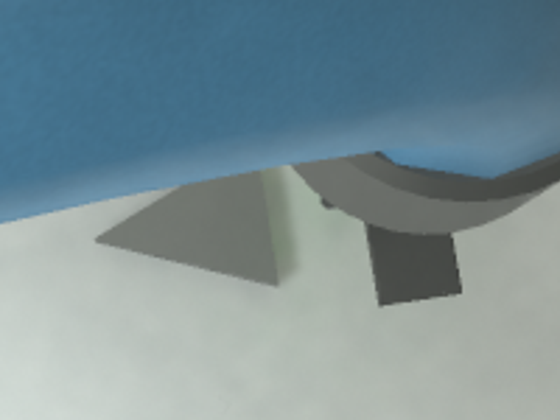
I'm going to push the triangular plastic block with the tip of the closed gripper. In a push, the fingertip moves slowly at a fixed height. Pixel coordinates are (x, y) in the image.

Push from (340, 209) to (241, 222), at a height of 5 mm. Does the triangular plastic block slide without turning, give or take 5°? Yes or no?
Yes
